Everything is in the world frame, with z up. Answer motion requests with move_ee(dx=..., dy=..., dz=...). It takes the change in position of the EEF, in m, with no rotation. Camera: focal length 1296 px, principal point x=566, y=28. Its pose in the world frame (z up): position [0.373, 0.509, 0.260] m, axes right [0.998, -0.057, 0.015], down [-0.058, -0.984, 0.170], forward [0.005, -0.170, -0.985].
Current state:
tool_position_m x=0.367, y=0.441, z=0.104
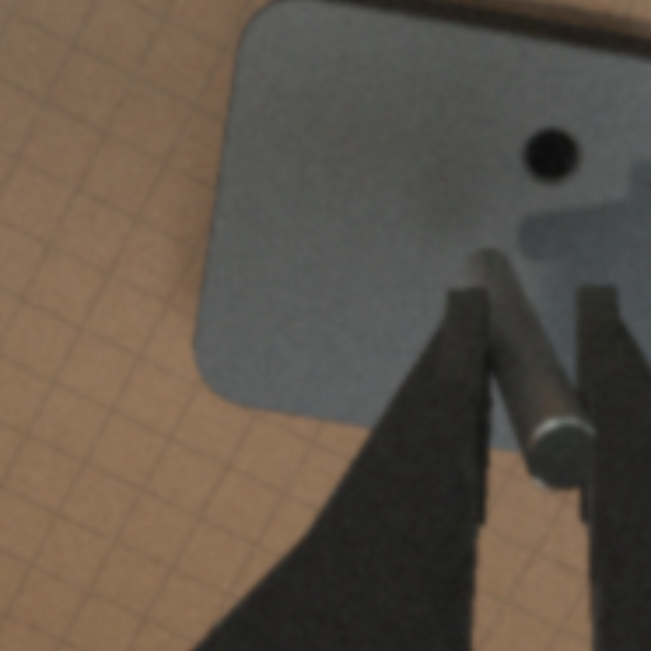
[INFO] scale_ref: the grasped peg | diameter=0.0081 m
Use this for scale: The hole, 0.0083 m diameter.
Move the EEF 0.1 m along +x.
move_ee(dx=0.100, dy=0.000, dz=0.000)
